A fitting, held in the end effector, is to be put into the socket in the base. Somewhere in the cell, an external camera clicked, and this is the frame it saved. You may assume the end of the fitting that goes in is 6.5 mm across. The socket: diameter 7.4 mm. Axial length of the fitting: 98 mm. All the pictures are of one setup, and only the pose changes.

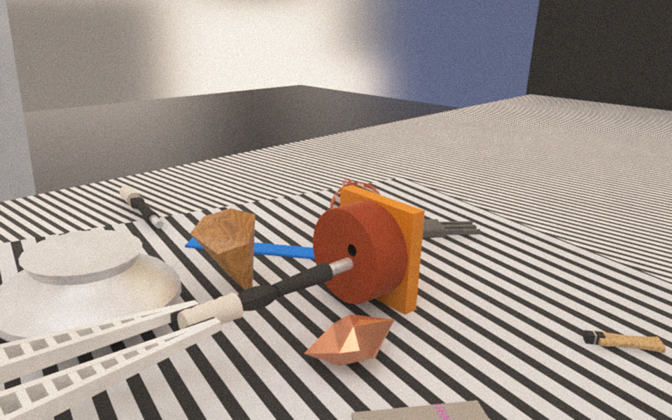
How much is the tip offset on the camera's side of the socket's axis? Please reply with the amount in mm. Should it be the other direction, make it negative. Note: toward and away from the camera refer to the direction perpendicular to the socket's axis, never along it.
8.6
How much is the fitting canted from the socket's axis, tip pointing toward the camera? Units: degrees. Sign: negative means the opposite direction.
1
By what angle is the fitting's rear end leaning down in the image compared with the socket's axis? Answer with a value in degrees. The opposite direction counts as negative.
1
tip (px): [349, 263]

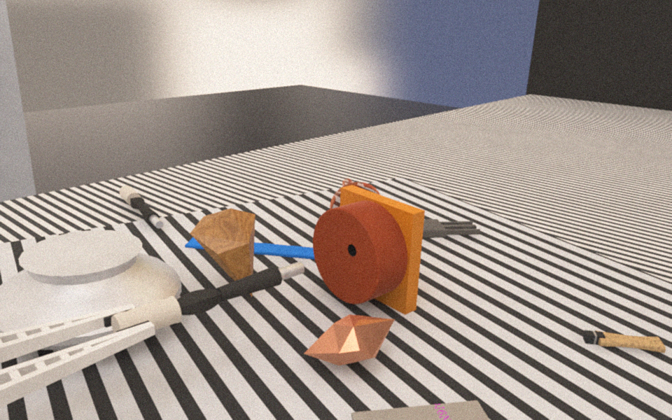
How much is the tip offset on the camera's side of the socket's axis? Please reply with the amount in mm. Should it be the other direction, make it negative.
0.0
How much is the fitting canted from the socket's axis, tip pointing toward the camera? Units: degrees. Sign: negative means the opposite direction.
0
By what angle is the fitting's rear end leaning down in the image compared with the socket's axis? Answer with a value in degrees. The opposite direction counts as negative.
0
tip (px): [301, 267]

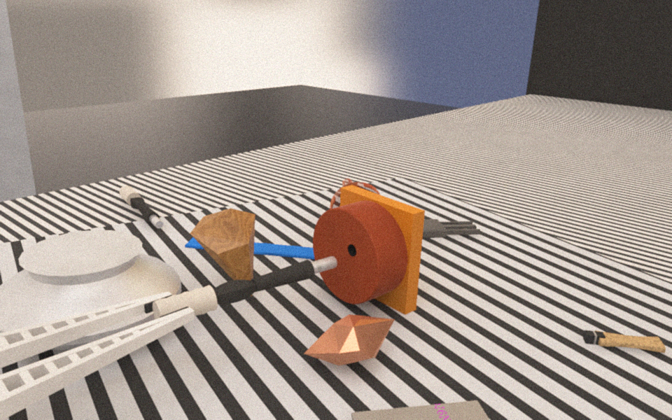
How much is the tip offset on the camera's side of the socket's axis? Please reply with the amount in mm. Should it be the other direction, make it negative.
3.3
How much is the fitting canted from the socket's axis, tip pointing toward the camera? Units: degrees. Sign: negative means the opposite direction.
5
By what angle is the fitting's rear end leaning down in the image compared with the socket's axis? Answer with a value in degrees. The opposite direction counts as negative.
-2
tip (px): [333, 261]
